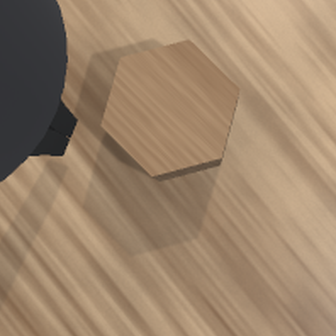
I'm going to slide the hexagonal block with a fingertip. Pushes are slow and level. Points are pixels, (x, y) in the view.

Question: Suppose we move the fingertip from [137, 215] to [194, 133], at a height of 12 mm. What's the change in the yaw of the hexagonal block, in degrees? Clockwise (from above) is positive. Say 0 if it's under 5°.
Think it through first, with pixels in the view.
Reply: In the view, it goes mostly up.
The center of mass is at [173, 114].
The push's line passes right of the center of mass.
Pushing up, right of the center of mass, turns it counterclockwise.
Answer: -31
